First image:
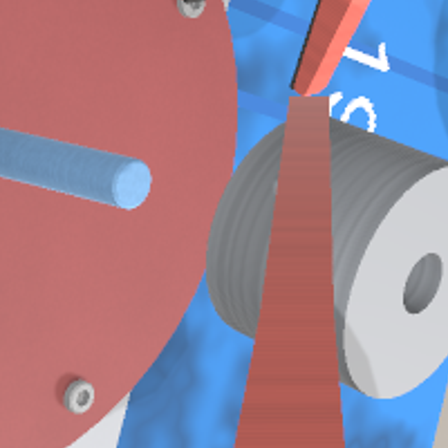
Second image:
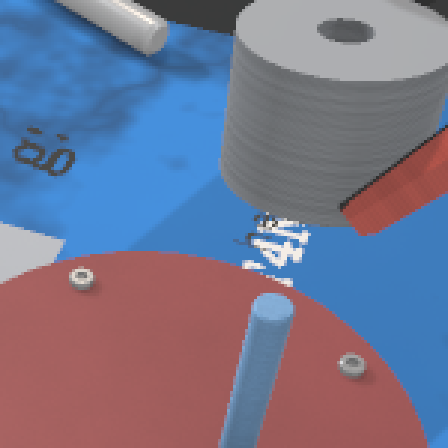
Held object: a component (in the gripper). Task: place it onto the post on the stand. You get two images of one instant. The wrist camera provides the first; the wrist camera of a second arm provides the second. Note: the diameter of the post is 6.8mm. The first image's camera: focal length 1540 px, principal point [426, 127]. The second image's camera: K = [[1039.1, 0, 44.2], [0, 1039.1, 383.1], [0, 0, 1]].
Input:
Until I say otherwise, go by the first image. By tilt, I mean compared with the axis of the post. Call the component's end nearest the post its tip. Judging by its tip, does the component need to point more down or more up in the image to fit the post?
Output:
down
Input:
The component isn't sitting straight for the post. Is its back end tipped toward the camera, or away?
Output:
Away
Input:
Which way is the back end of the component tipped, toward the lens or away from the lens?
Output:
Away from the lens
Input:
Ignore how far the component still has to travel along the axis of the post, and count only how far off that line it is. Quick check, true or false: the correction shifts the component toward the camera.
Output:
False
